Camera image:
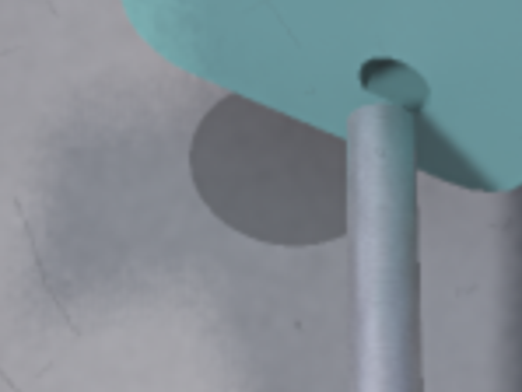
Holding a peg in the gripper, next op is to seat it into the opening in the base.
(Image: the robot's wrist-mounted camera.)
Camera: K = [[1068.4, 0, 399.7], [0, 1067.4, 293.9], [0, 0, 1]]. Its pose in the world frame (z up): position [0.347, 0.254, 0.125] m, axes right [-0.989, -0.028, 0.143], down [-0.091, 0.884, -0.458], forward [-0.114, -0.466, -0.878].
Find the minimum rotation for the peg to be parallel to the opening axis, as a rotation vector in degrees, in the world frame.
[4, -1, -24]

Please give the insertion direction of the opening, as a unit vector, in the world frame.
[-0.35, -0.94, 0.00]

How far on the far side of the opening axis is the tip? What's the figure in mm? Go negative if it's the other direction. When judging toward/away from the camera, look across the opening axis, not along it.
3.6

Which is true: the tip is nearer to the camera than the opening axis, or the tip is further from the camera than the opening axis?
further

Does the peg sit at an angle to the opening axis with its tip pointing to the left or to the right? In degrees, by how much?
left, 24.3 degrees

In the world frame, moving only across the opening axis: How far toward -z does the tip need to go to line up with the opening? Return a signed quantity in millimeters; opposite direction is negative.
-3.6

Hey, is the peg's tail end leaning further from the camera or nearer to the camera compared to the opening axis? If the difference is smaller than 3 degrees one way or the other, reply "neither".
neither

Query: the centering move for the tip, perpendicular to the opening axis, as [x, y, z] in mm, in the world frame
[0.0, 0.0, 3.6]

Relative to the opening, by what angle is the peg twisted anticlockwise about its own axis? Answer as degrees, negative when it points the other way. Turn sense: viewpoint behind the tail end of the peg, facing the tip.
7.1
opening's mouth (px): (395, 86)
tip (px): (381, 122)
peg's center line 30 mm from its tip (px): (384, 356)
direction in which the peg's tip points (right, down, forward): [-0.02, -0.92, 0.40]
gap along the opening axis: 3.0 mm
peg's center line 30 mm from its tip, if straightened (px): (274, 323)
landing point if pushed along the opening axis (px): (390, 105)
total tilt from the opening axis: 24.3 degrees
